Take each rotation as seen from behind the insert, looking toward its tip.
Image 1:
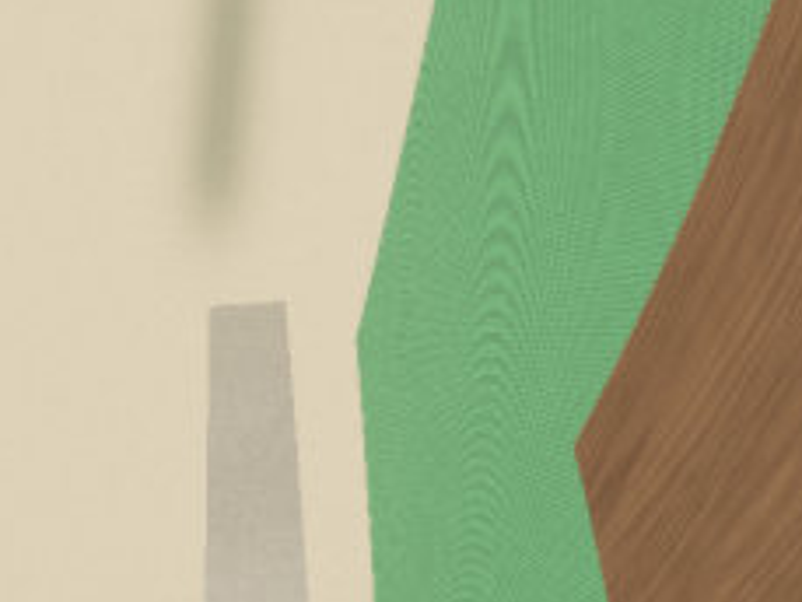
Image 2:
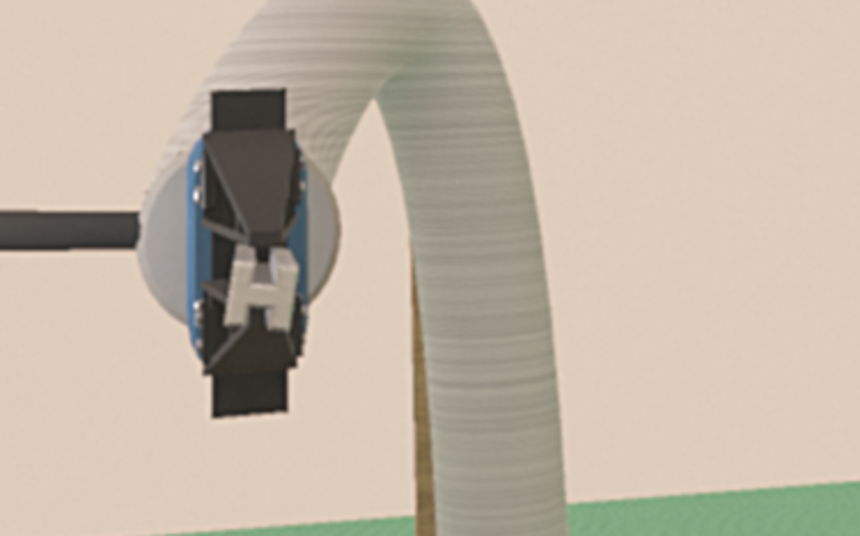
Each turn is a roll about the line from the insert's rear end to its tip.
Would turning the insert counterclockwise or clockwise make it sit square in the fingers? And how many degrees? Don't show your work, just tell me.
clockwise, 9°
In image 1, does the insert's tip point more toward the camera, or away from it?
away
